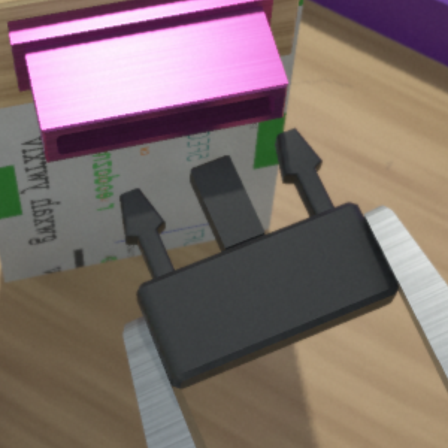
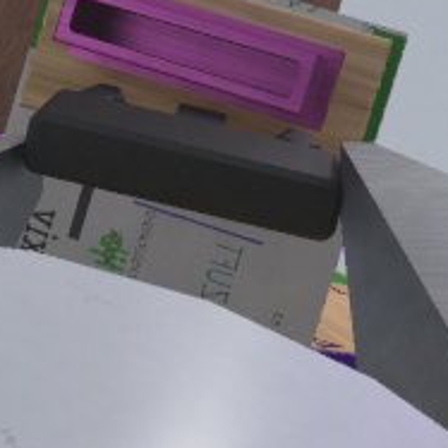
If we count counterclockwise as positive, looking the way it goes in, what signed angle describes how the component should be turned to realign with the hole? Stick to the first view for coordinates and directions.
-3°

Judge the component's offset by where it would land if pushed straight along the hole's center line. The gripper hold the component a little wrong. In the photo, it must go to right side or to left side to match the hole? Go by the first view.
Left side

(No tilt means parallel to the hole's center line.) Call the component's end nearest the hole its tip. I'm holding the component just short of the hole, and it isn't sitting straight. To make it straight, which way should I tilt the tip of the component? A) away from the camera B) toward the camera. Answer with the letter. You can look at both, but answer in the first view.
A

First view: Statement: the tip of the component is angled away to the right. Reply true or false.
false

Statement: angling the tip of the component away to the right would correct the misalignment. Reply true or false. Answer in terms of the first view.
true

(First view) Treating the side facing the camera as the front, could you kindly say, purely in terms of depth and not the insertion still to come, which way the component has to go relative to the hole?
Toward the front

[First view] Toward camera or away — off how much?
12 mm away from the camera.

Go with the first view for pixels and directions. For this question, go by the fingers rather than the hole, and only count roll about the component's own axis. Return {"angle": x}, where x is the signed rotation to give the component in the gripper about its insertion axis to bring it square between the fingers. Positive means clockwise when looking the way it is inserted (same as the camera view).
{"angle": -12}
